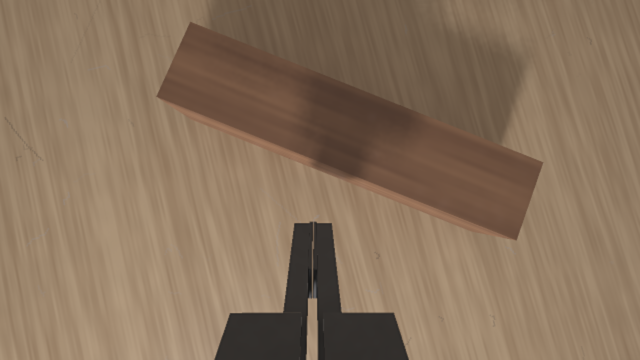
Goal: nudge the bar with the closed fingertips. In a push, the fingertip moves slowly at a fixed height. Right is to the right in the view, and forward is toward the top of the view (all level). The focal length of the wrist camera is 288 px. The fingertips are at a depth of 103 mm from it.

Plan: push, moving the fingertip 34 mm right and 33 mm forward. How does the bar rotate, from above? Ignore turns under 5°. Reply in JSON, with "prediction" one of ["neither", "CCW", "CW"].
{"prediction": "CCW"}

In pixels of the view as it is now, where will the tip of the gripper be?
(404, 142)

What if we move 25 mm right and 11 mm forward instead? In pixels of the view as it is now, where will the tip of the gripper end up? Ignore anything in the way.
(381, 204)
